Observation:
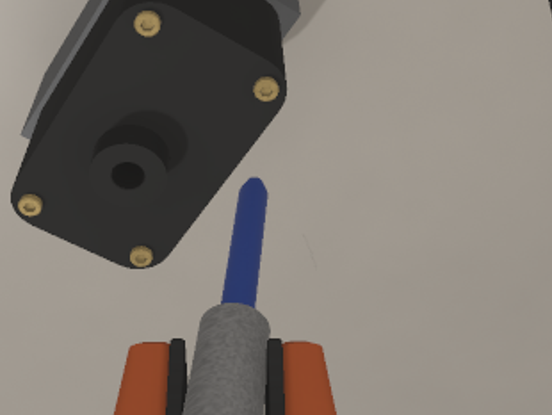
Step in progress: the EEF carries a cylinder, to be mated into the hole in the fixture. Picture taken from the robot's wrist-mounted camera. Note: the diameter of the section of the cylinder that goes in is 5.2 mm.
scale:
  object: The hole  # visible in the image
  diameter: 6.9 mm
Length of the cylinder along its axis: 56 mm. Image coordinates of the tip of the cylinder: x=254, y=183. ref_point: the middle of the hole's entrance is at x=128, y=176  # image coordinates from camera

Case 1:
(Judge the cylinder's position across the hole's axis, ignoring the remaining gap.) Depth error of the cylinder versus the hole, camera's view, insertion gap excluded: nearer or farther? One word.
nearer
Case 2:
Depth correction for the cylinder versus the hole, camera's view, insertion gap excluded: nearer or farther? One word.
farther
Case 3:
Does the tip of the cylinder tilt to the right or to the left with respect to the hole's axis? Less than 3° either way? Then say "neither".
right
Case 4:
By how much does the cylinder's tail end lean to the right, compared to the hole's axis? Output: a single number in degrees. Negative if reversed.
-6
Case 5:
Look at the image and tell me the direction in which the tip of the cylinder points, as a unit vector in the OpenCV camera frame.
[0.07, -0.49, 0.87]
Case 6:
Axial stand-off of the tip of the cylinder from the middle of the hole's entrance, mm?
21 mm
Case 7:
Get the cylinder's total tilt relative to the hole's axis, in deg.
6°
